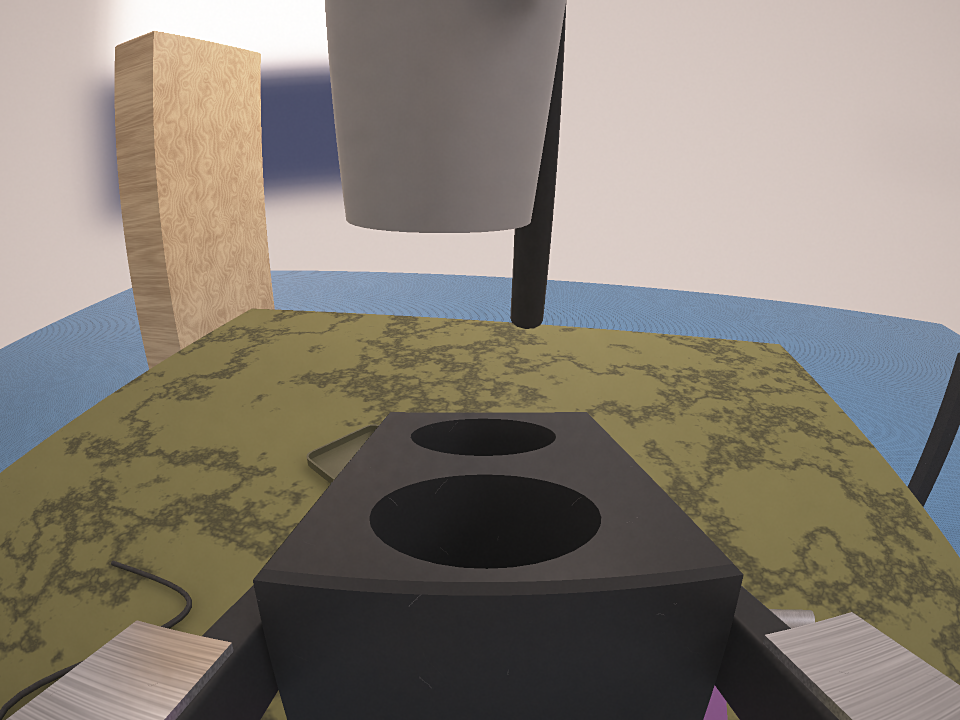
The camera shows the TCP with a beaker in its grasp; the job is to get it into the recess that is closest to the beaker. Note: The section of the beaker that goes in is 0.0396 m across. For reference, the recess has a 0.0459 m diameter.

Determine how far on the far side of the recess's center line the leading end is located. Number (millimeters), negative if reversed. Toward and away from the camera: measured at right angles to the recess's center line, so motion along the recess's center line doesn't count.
14.8
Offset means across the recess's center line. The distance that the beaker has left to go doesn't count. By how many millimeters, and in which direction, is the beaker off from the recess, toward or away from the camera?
14.8 mm away from the camera
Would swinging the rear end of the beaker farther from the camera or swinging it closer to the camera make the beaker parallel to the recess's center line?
farther
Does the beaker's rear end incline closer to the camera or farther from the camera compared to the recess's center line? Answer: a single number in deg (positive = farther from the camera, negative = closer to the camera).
-19
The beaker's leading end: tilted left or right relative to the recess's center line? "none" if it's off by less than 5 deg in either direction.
none
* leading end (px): [438, 216]
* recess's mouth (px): [485, 511]
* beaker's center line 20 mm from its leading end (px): [440, 124]
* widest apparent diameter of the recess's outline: 231 px
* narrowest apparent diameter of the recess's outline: 94 px
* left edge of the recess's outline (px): [371, 511]
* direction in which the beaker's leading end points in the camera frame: [-0.04, 0.91, 0.42]
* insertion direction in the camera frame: [0.00, 0.99, 0.11]
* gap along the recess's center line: 59.9 mm
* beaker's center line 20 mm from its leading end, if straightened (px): [439, 129]
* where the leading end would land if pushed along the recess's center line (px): [440, 486]
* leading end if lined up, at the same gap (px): [485, 202]
